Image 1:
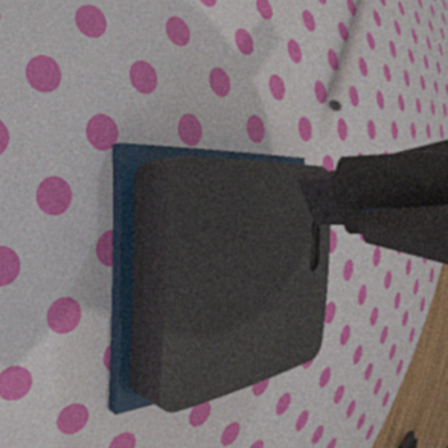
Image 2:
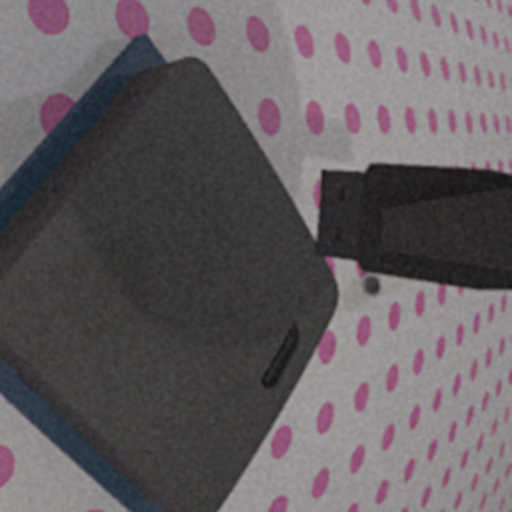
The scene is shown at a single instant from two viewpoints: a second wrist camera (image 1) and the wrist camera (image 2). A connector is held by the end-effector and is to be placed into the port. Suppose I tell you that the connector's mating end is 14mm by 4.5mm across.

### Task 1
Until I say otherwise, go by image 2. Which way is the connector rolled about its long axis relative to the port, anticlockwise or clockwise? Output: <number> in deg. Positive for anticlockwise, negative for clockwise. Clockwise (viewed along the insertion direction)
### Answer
+44

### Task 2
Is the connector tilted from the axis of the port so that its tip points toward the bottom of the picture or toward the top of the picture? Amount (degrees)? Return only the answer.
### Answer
Up, 5°

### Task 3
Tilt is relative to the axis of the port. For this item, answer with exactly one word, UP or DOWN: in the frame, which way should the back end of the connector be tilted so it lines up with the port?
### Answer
UP

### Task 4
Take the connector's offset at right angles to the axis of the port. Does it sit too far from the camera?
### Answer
No.

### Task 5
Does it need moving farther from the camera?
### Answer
Yes.

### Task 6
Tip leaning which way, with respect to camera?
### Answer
Toward the camera.

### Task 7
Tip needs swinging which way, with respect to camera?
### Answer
Away from the camera.

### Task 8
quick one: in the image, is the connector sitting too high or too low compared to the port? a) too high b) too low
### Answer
a

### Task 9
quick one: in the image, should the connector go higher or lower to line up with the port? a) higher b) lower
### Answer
b
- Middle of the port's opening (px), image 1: (315, 246)
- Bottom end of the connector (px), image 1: (309, 196)
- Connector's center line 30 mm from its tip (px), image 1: (434, 194)
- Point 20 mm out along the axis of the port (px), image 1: (375, 251)
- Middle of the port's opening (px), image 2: (282, 358)
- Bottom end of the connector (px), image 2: (323, 212)
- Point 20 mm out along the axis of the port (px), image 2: (370, 374)
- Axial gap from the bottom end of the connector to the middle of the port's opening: 13.7 mm
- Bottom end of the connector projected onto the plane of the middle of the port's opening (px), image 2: (262, 213)
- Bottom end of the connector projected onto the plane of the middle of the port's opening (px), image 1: (264, 196)
